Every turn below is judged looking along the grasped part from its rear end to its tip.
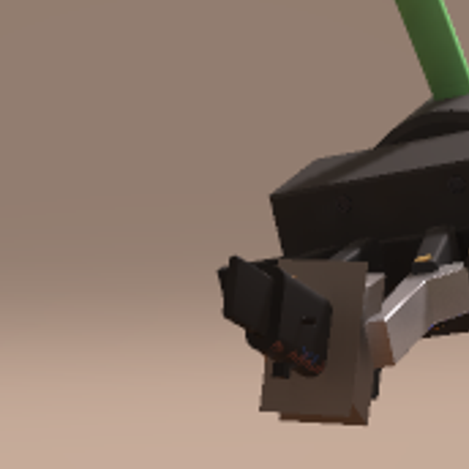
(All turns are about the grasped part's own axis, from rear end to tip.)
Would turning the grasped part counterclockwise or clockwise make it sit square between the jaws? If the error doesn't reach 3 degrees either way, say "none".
Clockwise
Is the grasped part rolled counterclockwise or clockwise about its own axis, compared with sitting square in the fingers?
Counterclockwise
